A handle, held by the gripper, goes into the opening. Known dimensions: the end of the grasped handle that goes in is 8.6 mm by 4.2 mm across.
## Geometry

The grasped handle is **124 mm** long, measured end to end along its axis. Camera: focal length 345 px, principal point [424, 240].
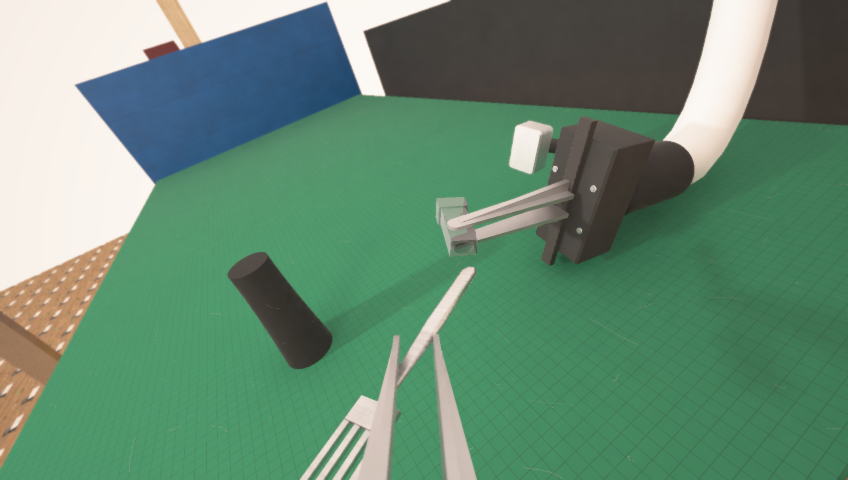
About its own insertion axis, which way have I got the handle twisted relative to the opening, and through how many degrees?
Counterclockwise, through 17 degrees.
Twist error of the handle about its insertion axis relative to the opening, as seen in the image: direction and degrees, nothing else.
counterclockwise 17°
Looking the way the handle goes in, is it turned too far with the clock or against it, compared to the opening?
Against it
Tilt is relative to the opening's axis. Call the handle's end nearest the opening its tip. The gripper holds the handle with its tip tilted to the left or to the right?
The tip is tilted to the right.
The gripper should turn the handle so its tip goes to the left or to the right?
So the tip goes to the left.
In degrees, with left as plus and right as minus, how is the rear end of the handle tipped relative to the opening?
+34°
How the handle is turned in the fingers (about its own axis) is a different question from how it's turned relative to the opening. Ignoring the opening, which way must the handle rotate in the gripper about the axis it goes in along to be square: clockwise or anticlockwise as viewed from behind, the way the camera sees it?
clockwise
